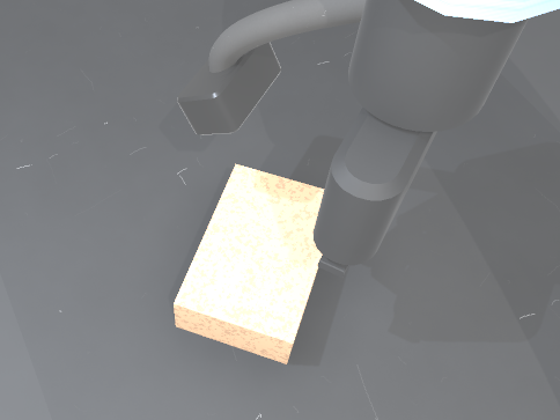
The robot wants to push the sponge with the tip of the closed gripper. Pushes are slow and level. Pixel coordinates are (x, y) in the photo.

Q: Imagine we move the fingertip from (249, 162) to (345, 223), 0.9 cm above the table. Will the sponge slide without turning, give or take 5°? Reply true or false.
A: false
